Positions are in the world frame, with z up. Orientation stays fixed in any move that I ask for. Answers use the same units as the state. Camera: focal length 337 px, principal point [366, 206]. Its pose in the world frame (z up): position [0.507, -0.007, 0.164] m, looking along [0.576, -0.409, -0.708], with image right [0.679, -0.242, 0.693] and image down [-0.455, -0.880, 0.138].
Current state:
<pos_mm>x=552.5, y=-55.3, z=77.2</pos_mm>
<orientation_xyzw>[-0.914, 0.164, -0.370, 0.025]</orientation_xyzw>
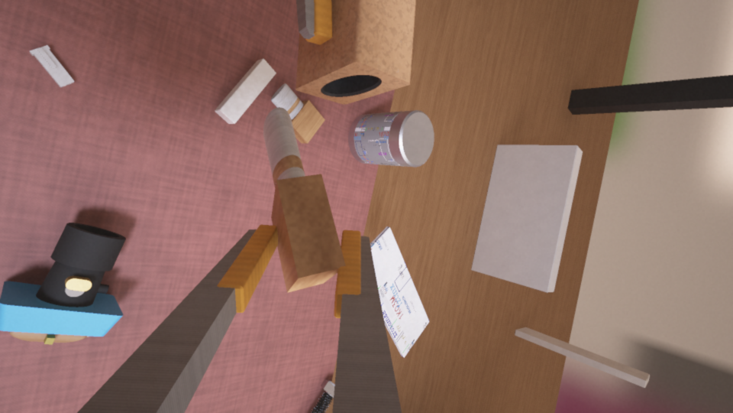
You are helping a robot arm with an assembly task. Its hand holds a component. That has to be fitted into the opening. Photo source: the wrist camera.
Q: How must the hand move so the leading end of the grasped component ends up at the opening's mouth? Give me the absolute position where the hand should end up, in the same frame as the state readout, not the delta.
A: x=576.5, y=-49.8, z=89.7
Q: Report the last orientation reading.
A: [-0.914, 0.164, -0.370, 0.025]
